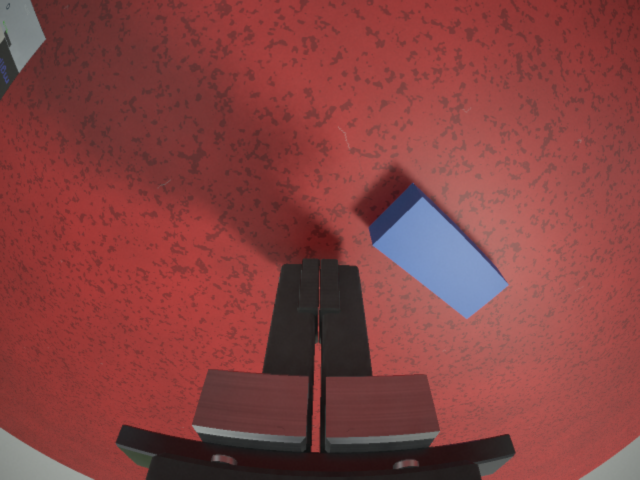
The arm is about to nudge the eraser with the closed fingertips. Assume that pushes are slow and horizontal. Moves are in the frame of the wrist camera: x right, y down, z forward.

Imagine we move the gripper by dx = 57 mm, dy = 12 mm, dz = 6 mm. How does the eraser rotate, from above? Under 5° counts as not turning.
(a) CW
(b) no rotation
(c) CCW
c

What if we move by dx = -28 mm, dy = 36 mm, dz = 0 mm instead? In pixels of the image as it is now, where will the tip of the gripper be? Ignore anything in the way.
[247, 367]

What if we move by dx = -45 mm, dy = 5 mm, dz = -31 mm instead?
[163, 303]

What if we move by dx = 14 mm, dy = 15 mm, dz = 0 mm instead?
[358, 316]
